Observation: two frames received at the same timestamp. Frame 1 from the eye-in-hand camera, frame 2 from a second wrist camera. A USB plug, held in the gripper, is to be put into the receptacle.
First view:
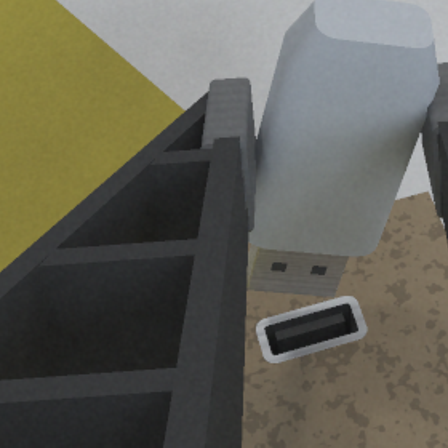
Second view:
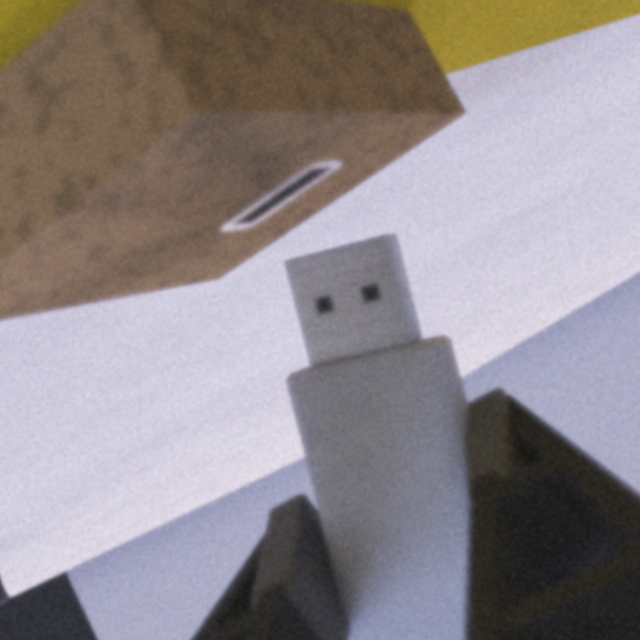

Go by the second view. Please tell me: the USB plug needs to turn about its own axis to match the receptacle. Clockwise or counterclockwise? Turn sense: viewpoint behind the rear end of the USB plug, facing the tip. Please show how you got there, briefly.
Across its tip, its midline runs from x=289, y=260 to x=392, y=233
Matched to the receptacle, that would run from x=294, y=259 to x=387, y=233
So it's rolled about 13° clockwise
So: Counterclockwise
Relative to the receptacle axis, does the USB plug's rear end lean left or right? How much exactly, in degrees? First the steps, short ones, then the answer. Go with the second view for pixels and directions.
Tip at x=340, y=246
30 mm back along its center line: x=408, y=515
If it were straight, that would be at x=472, y=495
The difference has a component of 67.2 px left
At about 9.41 px/mm, that's 67.2 / 9.41 = 7.1 mm
Its rear end leans asin(7.1 / 30) = 14° that way, so its tip points right
So: 14° left
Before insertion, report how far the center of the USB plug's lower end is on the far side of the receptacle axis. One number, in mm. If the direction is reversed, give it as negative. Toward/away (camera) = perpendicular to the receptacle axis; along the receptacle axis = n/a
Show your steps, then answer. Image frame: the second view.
The second view: tip at x=340, y=246, receptacle at x=281, y=196
The first view: tip at x=289, y=280, receptacle at x=311, y=329
Let g be the gap along the axis, d the offset away from the second view's camera, and s the offset to the right in the second view
s ≈ 3.0 mm
In the second view it looks 7.8 mm out along the axis: 0.98 g + 0.22 d = 7.8
In the first view it looks 6.5 mm out along the axis: 0.51 g + 0.82 d + 0.26 s = 6.5
Solving: g = 7.4 mm, d = 2.4 mm
So: 2.4
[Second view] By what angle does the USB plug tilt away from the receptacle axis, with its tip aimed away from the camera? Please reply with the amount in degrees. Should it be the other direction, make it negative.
-8
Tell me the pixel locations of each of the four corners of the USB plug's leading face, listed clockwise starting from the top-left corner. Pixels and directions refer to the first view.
x=245, y=263, x=332, y=270, x=334, y=298, x=245, y=291
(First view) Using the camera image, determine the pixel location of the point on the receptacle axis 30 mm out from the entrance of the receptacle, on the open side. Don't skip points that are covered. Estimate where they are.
x=297, y=199
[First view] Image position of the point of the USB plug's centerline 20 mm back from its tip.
x=321, y=183
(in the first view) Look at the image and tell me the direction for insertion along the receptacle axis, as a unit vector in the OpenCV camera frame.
[0.06, 0.70, 0.71]
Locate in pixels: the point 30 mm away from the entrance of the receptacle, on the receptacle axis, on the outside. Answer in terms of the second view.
x=413, y=444
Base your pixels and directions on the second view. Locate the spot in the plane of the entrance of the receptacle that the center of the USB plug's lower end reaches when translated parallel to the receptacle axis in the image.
x=308, y=187
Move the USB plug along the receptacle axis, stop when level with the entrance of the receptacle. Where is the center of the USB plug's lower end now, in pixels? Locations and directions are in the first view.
x=293, y=310
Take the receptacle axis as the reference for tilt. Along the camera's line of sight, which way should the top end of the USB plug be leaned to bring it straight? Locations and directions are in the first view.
Toward the camera
